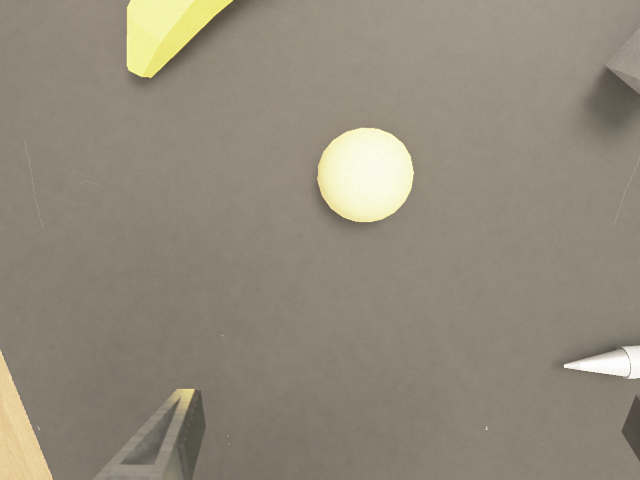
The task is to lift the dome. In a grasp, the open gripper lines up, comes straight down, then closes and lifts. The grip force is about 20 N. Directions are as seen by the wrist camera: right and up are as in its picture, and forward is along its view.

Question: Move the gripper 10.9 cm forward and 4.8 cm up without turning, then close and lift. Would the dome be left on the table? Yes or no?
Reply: Yes

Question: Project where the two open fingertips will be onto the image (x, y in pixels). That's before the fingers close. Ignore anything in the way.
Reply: [260, 215] and [476, 217]

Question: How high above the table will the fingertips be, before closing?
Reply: 1.4 cm
